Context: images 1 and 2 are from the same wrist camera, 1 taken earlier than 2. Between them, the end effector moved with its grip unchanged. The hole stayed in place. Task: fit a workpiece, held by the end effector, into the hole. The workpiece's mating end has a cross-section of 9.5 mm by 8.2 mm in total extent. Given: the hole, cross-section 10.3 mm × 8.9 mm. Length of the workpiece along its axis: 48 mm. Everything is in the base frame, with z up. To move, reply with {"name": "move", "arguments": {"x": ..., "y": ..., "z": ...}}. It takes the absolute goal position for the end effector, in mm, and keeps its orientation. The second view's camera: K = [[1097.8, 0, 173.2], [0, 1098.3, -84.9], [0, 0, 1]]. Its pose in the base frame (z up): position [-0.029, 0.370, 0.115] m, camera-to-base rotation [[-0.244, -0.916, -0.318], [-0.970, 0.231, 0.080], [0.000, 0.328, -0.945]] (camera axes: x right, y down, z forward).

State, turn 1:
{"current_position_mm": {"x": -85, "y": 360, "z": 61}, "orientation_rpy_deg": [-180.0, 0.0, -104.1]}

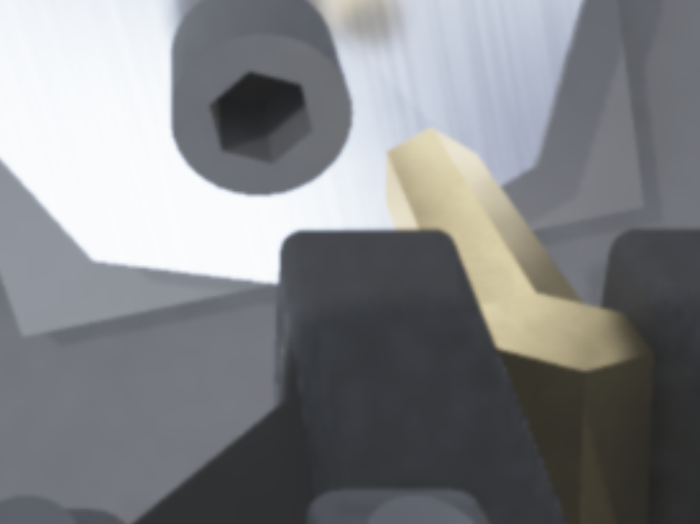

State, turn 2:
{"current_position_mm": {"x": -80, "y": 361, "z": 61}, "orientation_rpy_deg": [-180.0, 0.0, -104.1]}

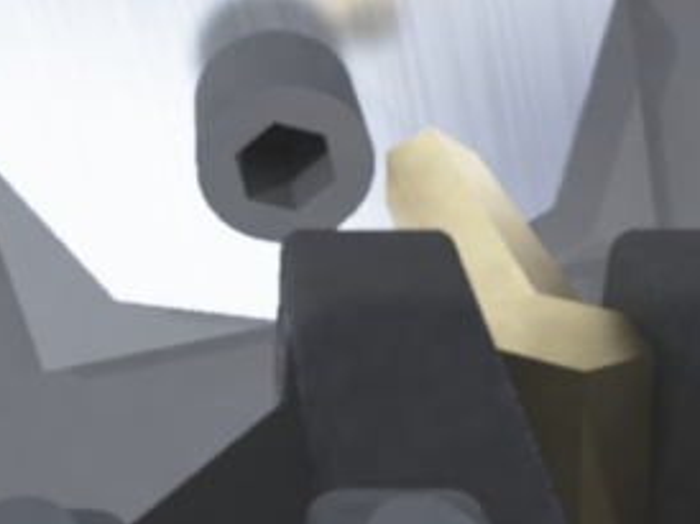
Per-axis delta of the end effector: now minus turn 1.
{"x": 5, "y": 1, "z": 0}
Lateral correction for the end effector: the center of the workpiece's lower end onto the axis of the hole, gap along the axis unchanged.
{"name": "move", "arguments": {"x": -78, "y": 374, "z": 61}}
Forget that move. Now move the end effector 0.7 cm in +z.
{"name": "move", "arguments": {"x": -80, "y": 361, "z": 68}}
